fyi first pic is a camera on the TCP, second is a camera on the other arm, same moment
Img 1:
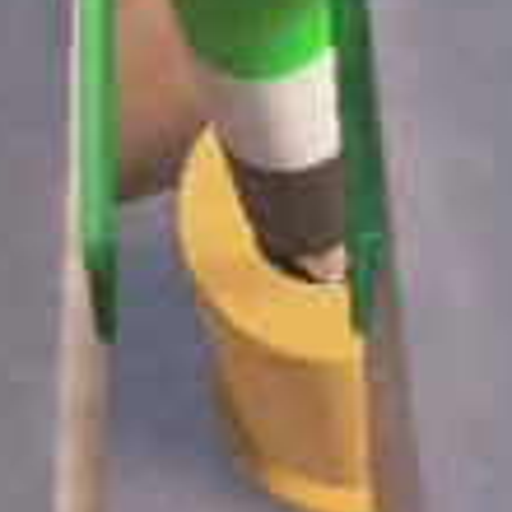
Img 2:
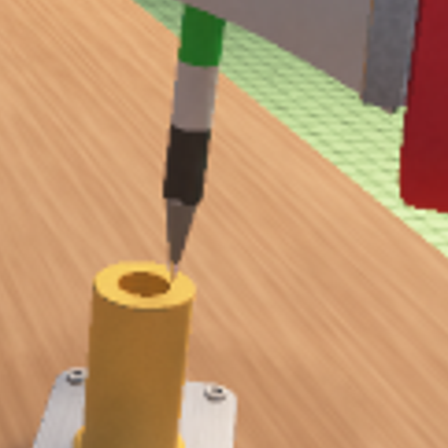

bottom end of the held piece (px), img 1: [331, 281]
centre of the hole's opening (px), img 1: [325, 206]
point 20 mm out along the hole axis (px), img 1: [306, 100]
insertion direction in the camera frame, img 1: [0.13, 0.47, 0.87]
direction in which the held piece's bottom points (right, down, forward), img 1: [0.14, 0.45, 0.88]
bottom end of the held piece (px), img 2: [172, 281]
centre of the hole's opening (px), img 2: [143, 284]
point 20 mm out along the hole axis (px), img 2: [151, 198]
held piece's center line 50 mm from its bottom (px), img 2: [199, 54]
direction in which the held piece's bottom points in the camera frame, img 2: [-0.12, 0.90, 0.43]
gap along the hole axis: 2 mm
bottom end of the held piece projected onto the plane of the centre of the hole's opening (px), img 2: [171, 290]
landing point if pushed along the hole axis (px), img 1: [333, 291]
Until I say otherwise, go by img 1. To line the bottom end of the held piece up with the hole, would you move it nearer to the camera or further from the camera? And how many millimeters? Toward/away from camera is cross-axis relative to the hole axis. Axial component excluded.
further, 6 mm
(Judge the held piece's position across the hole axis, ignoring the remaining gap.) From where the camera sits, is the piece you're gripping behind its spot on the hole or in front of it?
In front
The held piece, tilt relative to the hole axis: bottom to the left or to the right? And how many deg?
right, 1 degree
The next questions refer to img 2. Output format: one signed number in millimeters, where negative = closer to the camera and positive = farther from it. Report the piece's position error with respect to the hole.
-2
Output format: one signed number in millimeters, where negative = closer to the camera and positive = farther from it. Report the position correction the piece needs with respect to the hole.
2
